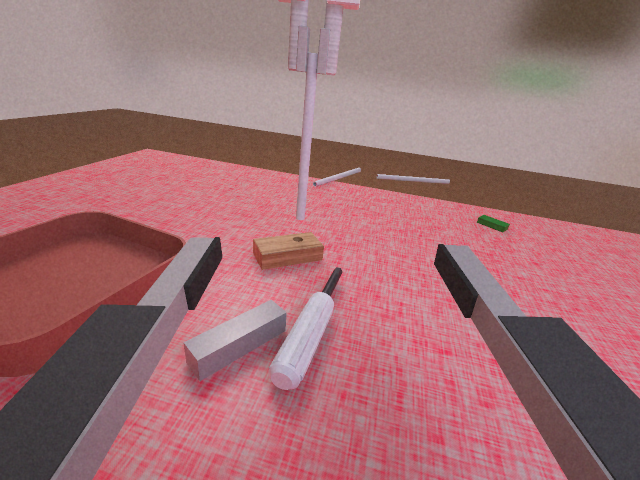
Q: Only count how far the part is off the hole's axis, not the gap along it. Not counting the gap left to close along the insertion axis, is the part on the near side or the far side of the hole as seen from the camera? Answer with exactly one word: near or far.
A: far
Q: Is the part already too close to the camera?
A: No
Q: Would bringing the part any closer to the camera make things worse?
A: No
